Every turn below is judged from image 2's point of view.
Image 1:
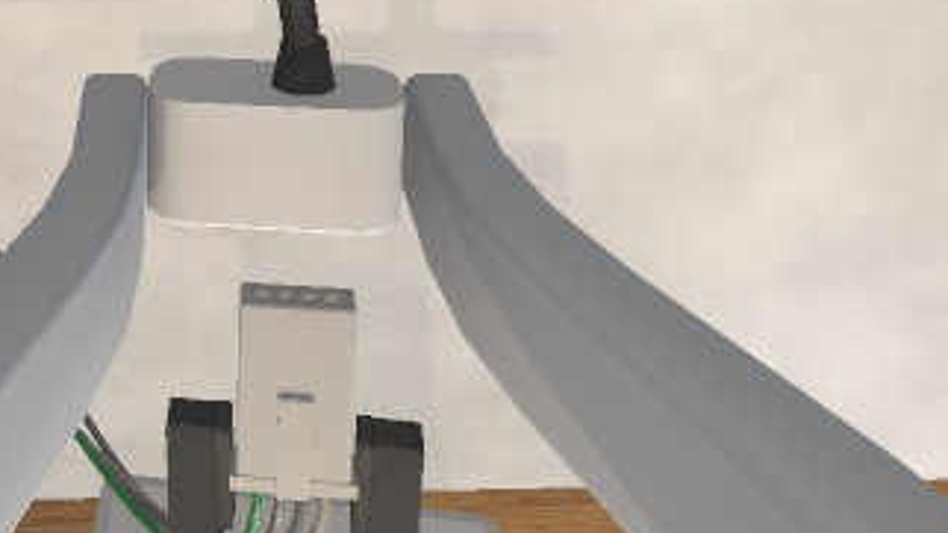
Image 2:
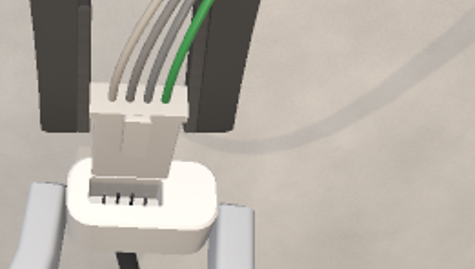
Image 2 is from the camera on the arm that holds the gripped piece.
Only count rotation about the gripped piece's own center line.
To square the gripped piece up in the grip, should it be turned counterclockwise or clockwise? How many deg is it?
3° counterclockwise
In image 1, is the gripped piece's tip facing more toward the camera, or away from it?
Toward
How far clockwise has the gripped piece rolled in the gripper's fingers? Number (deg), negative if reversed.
3
